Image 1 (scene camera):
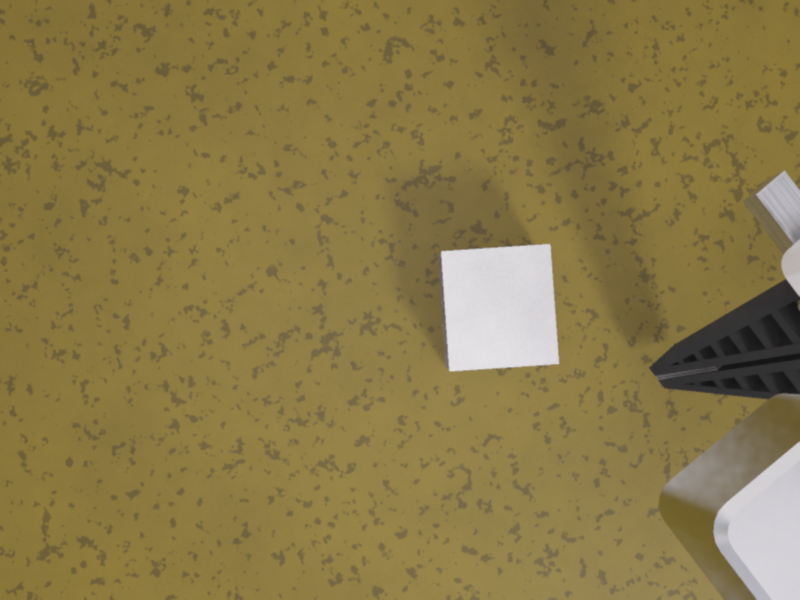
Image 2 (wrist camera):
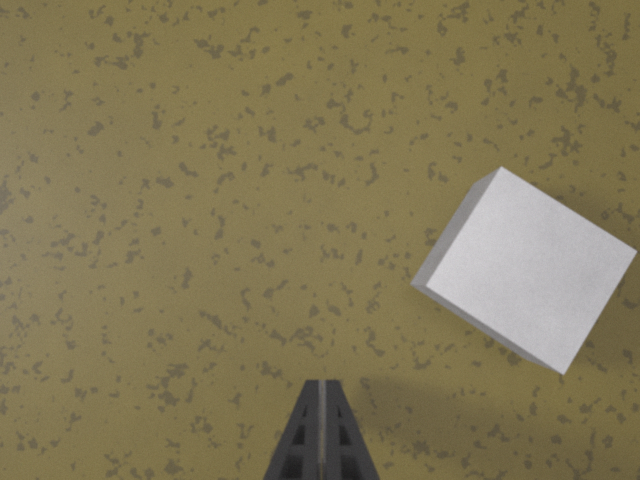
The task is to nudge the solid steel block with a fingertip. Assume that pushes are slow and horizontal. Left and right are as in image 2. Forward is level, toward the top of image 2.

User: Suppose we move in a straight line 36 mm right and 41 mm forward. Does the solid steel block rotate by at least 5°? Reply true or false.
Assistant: true
